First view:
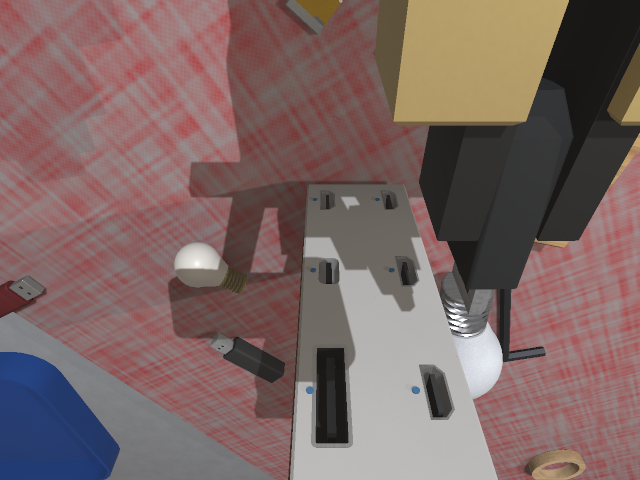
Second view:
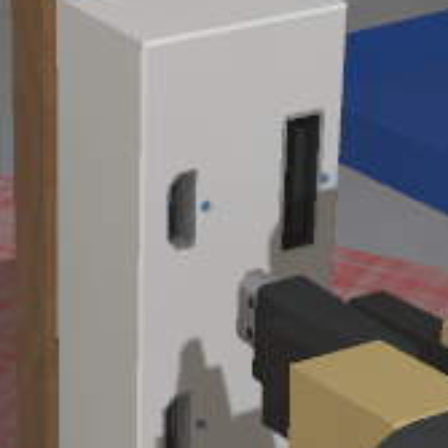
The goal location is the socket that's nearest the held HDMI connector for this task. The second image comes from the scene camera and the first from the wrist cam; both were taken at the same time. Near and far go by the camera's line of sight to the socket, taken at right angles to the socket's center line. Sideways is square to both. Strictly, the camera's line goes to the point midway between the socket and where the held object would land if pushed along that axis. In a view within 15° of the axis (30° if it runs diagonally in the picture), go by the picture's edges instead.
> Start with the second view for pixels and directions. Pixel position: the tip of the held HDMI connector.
x=246, y=305
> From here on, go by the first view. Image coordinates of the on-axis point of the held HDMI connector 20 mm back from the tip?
x=490, y=218
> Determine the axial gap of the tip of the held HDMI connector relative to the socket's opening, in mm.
28.1
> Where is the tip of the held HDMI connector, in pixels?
x=469, y=292
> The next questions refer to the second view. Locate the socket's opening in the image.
x=181, y=211
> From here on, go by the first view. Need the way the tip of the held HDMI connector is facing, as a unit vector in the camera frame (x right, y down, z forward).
[0.02, 0.79, 0.61]
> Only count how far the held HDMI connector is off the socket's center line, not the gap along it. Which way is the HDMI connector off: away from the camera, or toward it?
away
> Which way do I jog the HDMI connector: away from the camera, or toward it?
toward
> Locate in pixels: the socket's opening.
x=437, y=390
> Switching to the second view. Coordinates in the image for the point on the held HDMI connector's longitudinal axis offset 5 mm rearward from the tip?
x=263, y=316
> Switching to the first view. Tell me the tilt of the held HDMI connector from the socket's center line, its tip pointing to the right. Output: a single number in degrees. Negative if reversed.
+1
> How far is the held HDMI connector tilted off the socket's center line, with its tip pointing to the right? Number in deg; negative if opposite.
+1
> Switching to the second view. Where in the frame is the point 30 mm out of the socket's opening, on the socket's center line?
x=272, y=268
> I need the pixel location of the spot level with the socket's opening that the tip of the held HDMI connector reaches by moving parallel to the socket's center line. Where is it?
x=162, y=250
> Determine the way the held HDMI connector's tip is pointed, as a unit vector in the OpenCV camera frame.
[-0.50, -0.39, 0.77]
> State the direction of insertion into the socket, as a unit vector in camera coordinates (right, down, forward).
[-0.48, -0.38, 0.79]
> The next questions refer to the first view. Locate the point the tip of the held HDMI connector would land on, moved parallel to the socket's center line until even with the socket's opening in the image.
x=445, y=367
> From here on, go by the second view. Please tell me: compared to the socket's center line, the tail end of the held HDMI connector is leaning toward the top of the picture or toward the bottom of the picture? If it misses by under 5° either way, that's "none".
none
